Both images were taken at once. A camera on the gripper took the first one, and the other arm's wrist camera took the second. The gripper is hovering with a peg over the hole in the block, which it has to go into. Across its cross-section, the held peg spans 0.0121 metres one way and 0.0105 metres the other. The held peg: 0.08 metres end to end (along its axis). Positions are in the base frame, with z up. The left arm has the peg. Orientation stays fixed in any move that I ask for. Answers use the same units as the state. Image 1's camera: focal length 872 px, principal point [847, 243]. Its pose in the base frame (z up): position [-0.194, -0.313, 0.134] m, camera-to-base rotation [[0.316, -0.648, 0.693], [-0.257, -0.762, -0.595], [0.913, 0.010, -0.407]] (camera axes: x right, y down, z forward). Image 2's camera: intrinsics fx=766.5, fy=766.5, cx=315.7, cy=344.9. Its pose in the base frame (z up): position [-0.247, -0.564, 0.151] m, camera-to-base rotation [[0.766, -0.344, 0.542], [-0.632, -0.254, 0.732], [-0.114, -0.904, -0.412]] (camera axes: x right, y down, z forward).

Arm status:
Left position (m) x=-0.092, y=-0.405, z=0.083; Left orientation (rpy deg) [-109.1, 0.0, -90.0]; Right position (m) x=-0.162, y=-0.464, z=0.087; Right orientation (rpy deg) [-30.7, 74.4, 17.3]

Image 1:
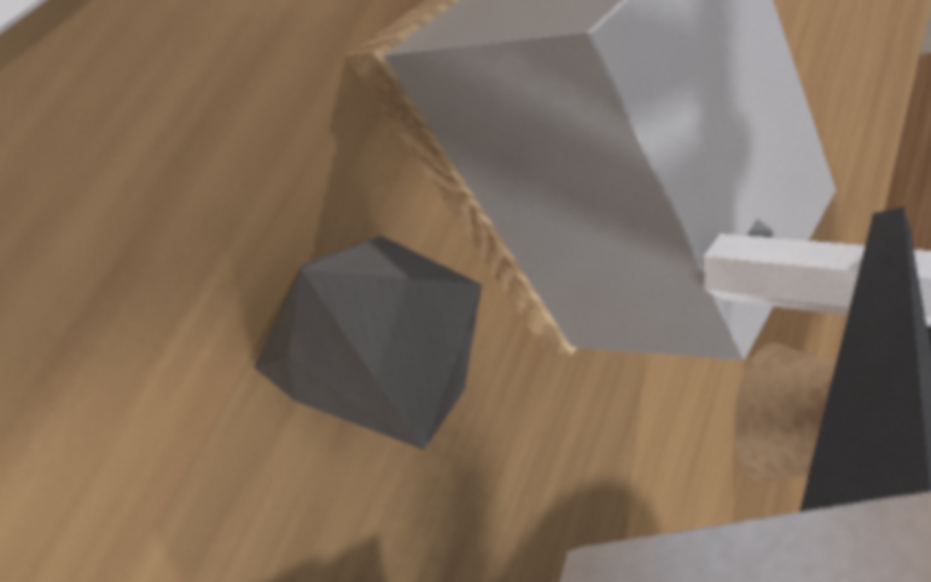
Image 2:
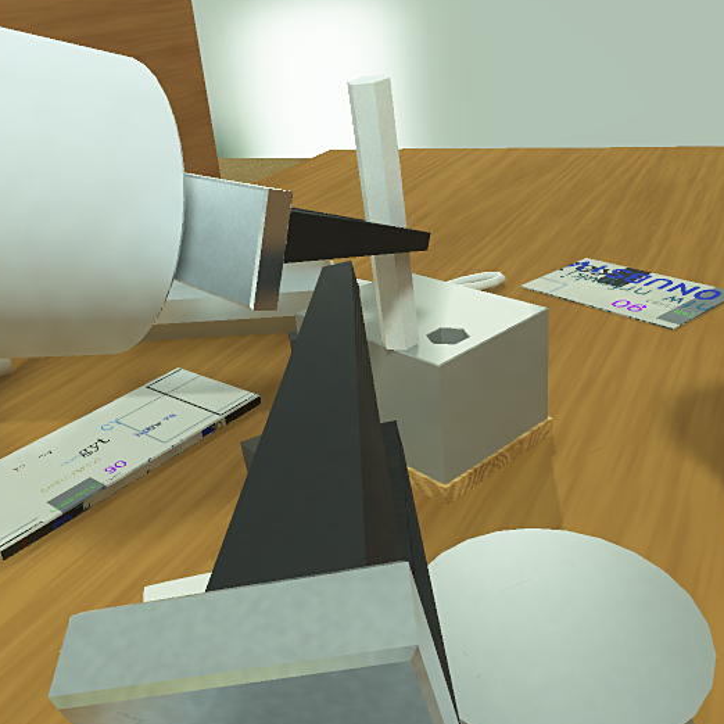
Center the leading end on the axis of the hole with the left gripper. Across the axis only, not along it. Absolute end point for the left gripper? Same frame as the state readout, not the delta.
x=-0.079, y=-0.413, z=0.083

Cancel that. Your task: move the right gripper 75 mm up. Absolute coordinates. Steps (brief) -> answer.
Now at x=-0.162, y=-0.464, z=0.087
Move by x=0.000, y=0.000, z=0.075
x: -0.162 + 0.000 = -0.162
y: -0.464 + 0.000 = -0.464
z: 0.087 + 0.075 = 0.162
So: x=-0.162, y=-0.464, z=0.162
